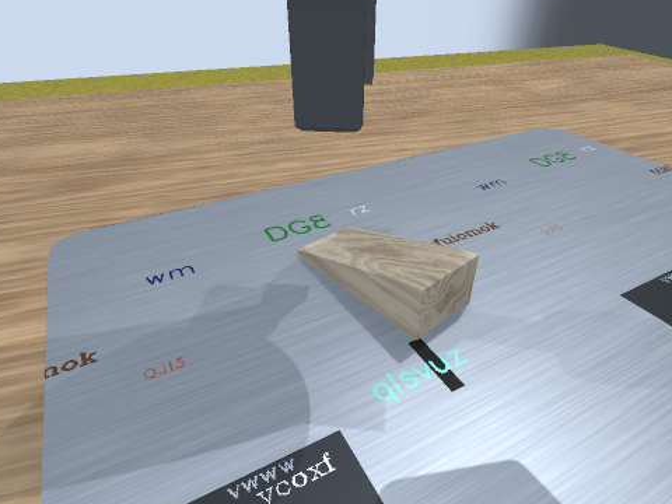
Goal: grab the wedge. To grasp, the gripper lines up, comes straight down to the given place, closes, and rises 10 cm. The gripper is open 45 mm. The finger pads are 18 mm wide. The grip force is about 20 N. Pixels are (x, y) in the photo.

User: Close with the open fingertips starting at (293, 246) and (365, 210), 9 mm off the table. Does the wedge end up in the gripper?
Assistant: No
